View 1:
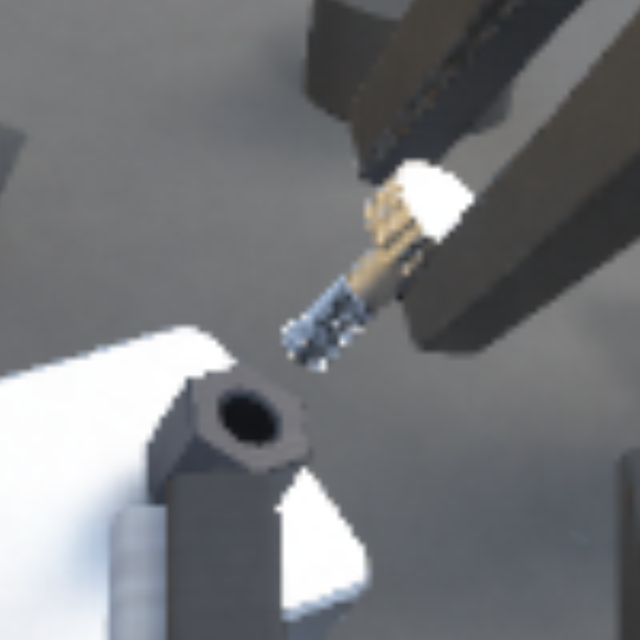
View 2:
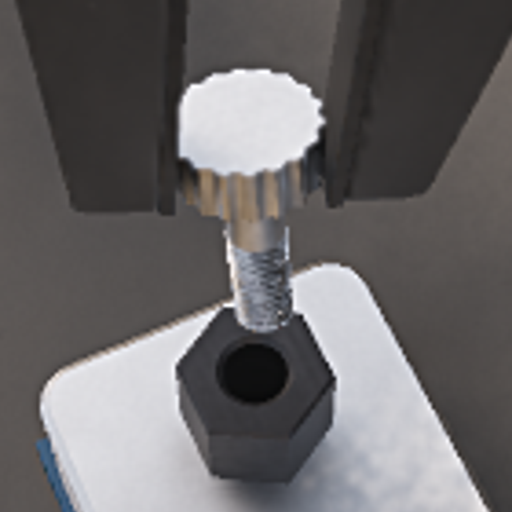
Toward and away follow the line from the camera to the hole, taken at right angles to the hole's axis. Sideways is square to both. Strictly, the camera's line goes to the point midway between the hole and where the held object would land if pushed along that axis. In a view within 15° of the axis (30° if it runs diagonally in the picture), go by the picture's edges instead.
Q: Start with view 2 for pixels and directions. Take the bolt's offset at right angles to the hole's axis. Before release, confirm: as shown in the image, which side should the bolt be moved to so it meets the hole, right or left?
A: Left

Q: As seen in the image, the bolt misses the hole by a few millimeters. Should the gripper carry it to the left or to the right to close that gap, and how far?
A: To the left, 0.9 mm

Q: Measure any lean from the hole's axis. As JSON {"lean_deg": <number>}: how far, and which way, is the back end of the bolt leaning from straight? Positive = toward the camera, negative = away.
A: {"lean_deg": -16}

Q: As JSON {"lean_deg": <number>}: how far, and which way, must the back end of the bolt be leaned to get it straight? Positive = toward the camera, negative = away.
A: {"lean_deg": 16}

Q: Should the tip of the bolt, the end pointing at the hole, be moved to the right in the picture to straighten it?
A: No
